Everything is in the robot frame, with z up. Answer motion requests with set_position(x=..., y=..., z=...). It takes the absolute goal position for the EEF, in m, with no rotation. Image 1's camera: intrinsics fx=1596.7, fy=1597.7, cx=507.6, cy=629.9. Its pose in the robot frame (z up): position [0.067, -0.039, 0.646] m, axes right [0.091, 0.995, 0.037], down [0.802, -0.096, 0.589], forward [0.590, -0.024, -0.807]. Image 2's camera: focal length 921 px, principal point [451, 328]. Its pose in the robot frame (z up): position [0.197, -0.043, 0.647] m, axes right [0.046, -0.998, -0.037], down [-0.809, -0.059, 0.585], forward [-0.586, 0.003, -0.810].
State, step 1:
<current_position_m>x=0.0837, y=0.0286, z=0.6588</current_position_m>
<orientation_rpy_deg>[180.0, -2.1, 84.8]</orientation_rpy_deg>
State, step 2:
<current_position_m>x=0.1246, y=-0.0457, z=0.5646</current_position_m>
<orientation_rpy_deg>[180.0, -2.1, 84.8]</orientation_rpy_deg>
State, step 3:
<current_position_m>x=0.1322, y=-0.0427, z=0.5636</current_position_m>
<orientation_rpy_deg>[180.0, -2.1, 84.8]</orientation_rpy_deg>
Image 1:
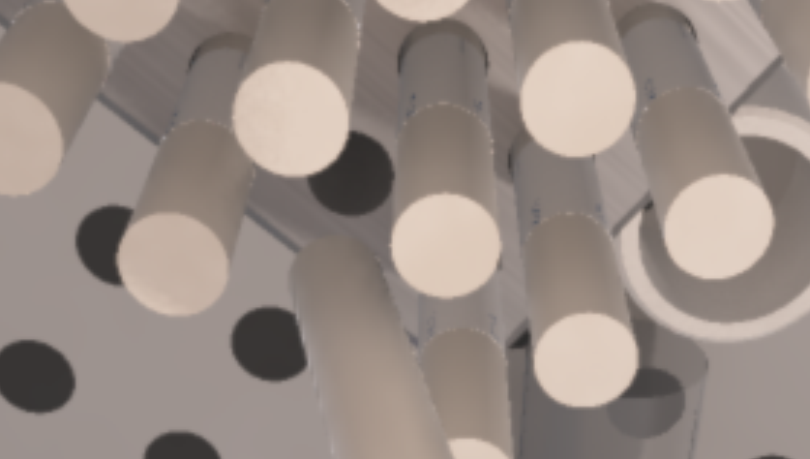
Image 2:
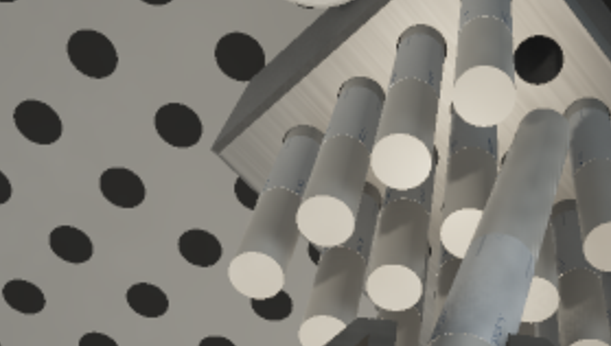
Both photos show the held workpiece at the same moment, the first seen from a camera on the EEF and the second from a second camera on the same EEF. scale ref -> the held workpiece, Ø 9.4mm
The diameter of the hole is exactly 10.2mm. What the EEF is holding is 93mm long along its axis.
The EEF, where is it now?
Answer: x=0.1322, y=-0.0427, z=0.5636
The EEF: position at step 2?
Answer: x=0.1246, y=-0.0457, z=0.5646
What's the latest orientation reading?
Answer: [180.0, -2.1, 84.8]
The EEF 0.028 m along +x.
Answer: set_position(x=0.1602, y=-0.0427, z=0.5636)
